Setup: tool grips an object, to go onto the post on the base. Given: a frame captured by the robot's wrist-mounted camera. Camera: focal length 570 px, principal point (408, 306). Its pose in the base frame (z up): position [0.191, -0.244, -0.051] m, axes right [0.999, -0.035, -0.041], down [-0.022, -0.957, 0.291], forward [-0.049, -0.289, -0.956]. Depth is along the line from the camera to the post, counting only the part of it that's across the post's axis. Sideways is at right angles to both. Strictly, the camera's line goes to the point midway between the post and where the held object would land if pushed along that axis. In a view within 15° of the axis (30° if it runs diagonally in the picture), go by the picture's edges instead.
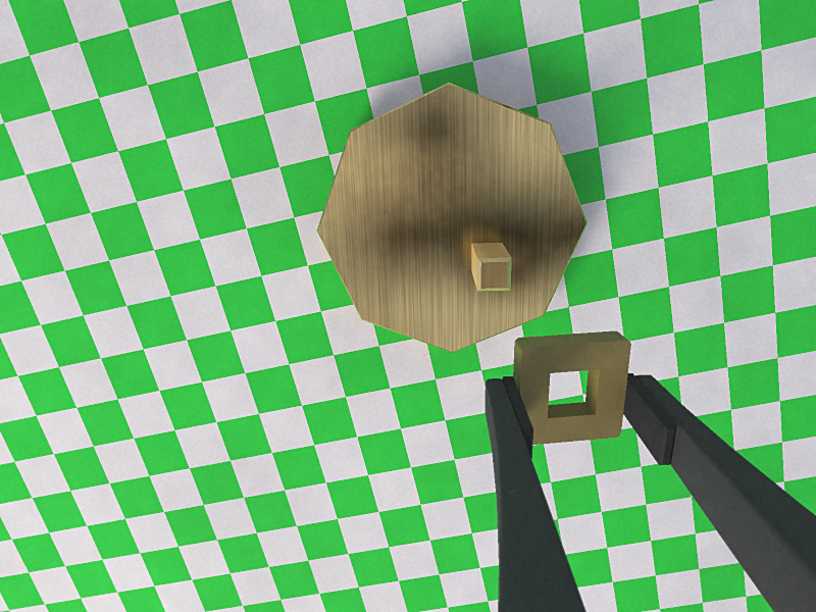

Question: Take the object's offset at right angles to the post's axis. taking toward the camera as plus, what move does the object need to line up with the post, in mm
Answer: +18.2 mm

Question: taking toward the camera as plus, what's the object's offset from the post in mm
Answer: -18.2 mm

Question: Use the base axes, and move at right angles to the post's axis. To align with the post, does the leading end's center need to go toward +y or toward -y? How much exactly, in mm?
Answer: +y, 15.0 mm

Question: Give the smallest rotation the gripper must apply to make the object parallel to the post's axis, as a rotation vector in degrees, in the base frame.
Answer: [-3, -9, 0]

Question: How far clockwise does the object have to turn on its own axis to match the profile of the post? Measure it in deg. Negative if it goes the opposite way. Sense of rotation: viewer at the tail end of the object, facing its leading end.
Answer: -0.4

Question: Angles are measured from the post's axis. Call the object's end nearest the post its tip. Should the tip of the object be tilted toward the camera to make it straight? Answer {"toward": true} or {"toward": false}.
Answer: {"toward": false}

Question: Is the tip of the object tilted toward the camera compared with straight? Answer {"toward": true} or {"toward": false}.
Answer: {"toward": true}

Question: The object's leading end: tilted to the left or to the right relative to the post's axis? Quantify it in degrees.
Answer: left, 6.5 deg

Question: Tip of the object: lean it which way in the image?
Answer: Right

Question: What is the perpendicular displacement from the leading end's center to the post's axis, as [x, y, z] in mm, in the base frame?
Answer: [-10.8, 15.0, 0.0]

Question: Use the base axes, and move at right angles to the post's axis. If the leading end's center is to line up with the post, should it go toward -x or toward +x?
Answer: -x
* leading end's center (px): (563, 382)
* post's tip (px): (494, 275)
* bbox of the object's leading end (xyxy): [510, 329, 619, 432]
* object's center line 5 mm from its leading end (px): (573, 394)
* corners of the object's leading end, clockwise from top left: (514, 337), (619, 329), (609, 424), (510, 432)
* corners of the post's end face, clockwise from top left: (481, 262), (508, 261), (507, 287), (481, 288)
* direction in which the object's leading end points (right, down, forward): [-0.11, -0.33, 0.94]
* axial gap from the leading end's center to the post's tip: 29.8 mm
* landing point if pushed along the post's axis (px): (537, 332)
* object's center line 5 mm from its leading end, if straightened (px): (569, 393)
